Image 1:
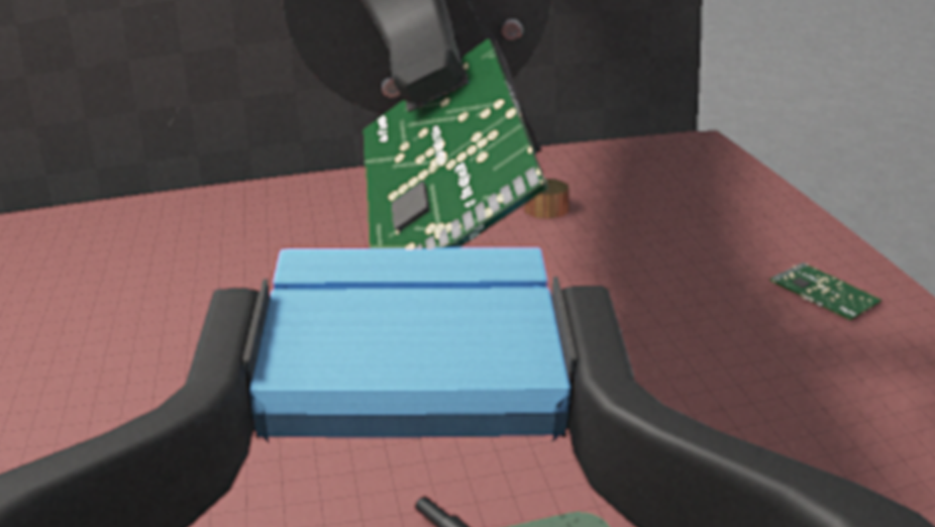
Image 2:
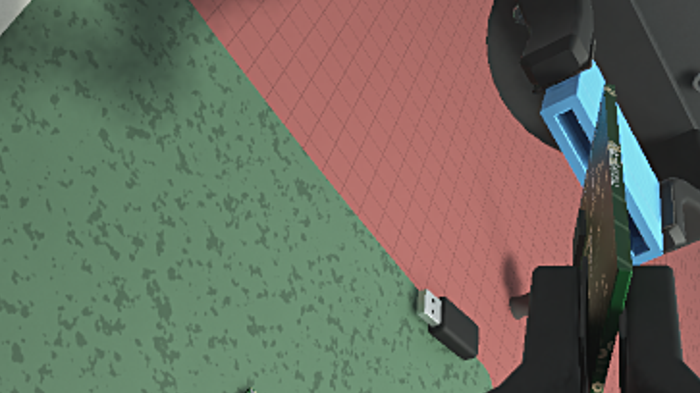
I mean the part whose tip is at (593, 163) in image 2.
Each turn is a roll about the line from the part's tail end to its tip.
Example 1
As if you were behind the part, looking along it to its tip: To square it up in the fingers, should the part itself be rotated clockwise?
No
